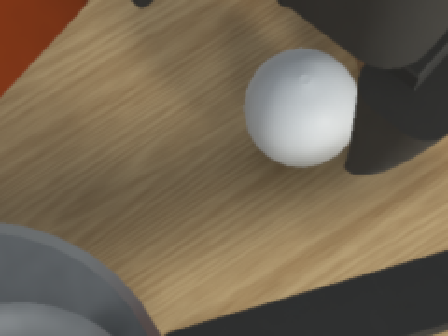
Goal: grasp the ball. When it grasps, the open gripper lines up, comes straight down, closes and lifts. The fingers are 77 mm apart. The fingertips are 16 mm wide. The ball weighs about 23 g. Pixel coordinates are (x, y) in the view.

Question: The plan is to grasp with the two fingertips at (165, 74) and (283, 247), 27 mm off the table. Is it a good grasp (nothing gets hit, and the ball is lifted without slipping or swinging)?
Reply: No
